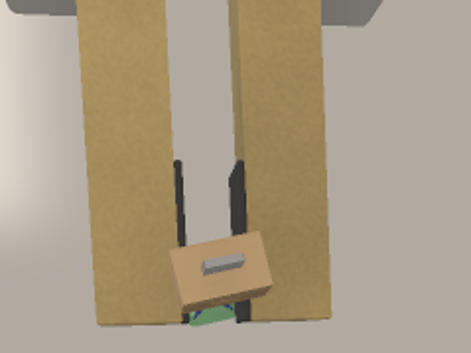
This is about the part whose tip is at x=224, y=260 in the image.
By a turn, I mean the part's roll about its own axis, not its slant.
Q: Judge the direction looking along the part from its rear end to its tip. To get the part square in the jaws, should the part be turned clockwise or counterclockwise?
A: counterclockwise
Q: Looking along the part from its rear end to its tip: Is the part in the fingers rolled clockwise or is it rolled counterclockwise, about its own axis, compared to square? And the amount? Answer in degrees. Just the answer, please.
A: clockwise, 11°
